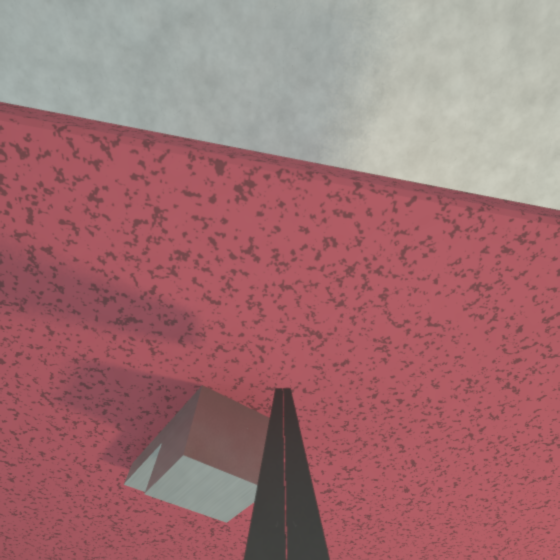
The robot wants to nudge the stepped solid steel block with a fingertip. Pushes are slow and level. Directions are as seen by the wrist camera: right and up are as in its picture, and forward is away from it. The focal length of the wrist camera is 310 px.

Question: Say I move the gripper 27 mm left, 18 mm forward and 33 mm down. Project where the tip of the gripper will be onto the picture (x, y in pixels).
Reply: [221, 460]

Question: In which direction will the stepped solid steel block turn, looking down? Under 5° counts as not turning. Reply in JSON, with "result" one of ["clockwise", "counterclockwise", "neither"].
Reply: {"result": "neither"}

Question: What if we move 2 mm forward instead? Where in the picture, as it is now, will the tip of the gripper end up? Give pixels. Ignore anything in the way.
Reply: [283, 398]

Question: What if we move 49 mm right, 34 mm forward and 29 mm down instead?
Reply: [382, 432]
